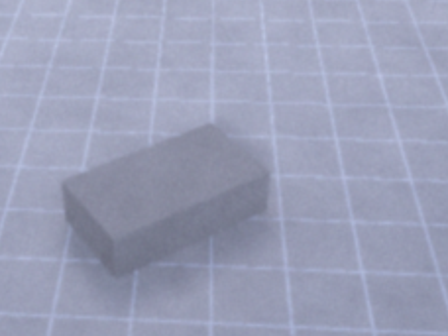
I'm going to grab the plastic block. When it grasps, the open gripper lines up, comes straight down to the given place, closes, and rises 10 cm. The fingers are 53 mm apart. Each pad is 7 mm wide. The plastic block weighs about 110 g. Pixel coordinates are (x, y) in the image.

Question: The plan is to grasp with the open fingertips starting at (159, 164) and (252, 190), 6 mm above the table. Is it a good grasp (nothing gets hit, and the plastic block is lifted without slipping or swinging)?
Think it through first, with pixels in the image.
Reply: Way in: a finger hits the plastic block at (253, 164).
Answer: No.
